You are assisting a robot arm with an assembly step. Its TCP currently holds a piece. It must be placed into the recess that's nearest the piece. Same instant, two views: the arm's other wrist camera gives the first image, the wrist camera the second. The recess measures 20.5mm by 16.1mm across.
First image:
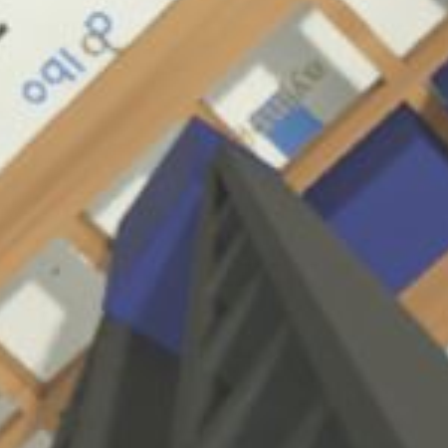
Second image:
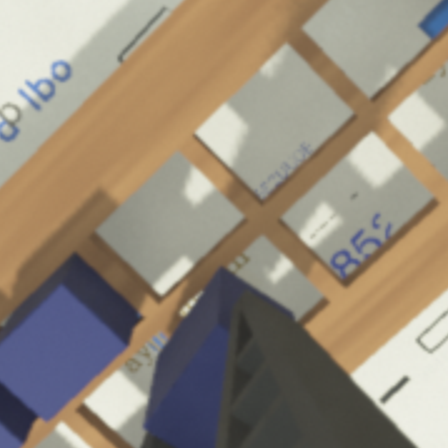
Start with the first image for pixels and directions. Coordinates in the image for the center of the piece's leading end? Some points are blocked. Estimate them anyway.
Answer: (198, 195)
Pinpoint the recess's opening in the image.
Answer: (167, 208)
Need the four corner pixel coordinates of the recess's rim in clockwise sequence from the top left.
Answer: (74, 218), (179, 119), (261, 199), (156, 295)
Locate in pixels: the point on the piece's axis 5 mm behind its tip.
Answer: (198, 208)
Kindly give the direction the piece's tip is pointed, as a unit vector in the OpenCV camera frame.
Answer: [0.02, -0.27, 0.96]
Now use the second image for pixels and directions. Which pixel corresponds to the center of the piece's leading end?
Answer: (224, 333)
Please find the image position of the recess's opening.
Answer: (251, 310)
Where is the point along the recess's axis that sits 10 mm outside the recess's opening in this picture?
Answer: (252, 330)
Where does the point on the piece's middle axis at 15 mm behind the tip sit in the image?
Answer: (224, 366)
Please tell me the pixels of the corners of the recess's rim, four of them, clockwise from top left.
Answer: (172, 318), (262, 234), (331, 302), (241, 383)
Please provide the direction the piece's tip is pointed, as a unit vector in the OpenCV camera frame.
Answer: [0.02, -0.27, 0.96]
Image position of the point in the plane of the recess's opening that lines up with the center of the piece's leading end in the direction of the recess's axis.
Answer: (225, 327)
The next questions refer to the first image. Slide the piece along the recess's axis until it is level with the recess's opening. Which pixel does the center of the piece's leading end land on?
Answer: (198, 188)
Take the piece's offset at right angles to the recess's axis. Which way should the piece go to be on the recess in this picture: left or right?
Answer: left
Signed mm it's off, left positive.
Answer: -4.2 mm
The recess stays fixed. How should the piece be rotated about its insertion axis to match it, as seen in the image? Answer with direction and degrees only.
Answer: clockwise 11 degrees
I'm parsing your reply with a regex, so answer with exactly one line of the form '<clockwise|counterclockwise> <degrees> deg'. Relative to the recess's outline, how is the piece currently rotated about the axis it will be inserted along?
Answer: counterclockwise 11 deg
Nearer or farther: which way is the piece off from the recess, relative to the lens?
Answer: Nearer
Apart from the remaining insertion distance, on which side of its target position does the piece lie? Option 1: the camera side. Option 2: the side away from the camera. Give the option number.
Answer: 1
